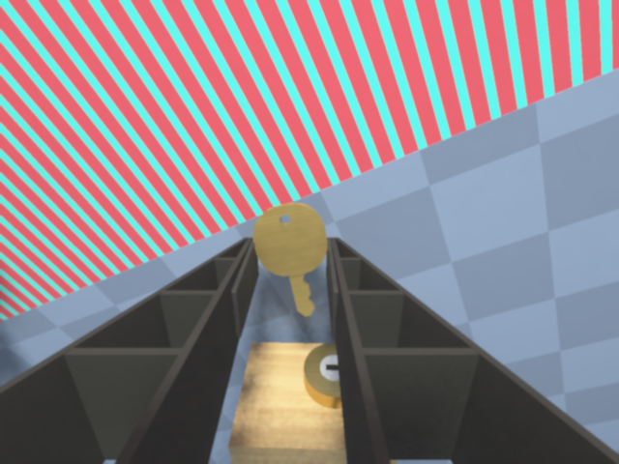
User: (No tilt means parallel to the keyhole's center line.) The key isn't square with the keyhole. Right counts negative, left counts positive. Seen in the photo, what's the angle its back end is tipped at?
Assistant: 12.8°
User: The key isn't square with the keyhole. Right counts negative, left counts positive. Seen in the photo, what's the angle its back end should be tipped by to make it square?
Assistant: -12.8°
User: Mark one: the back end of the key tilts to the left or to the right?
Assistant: left
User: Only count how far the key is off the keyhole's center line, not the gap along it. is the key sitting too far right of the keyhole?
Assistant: no
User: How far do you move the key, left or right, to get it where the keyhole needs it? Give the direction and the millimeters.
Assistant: 11.9 mm right
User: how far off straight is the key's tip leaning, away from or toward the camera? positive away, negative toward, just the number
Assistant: -16.7°
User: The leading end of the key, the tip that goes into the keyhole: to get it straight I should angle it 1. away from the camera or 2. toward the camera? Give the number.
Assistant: 1
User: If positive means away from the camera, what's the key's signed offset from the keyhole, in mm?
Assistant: +1.3 mm
